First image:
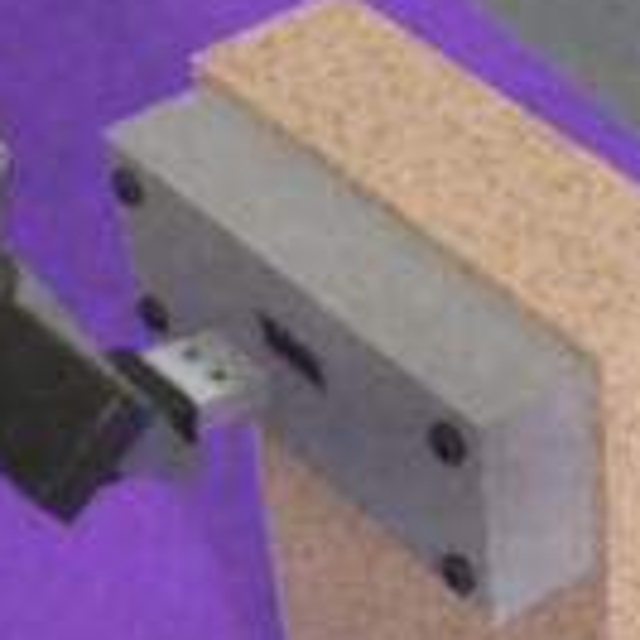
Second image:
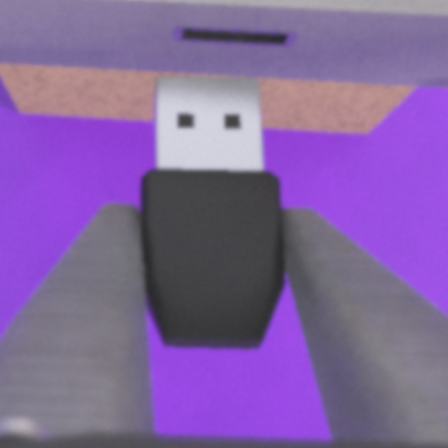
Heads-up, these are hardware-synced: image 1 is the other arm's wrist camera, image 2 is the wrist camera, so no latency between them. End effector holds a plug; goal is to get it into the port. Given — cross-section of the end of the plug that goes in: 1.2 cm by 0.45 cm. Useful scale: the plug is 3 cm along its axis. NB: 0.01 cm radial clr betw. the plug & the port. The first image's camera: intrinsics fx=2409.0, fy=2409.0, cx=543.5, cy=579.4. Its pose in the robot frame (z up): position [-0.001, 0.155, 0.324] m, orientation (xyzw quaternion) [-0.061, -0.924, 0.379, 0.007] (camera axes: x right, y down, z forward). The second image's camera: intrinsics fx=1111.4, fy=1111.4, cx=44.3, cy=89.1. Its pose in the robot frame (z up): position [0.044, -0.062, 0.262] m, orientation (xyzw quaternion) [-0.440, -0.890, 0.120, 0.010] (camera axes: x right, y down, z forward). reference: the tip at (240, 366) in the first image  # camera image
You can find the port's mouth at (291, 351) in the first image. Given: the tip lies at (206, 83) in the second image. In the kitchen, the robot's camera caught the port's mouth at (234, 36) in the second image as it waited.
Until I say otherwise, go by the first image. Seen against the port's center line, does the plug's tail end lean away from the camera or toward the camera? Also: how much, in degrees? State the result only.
Toward, 10°
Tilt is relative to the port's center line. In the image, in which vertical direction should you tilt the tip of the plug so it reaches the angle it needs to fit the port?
Up
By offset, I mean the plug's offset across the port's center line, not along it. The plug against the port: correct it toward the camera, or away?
toward the camera
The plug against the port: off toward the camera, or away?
away
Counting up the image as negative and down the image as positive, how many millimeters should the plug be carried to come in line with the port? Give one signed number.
+1.3 mm
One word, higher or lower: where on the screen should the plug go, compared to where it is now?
lower
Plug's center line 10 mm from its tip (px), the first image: (174, 391)
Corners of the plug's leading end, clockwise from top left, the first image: (211, 327), (272, 375), (270, 405), (209, 357)
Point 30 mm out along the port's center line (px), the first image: (84, 463)
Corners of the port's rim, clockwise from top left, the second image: (182, 28), (289, 33), (284, 44), (181, 39)
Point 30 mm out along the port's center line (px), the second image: (222, 294)
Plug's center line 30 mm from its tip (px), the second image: (212, 339)
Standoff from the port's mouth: 5.7 mm
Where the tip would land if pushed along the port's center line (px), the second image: (208, 37)
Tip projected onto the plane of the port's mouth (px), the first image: (278, 345)
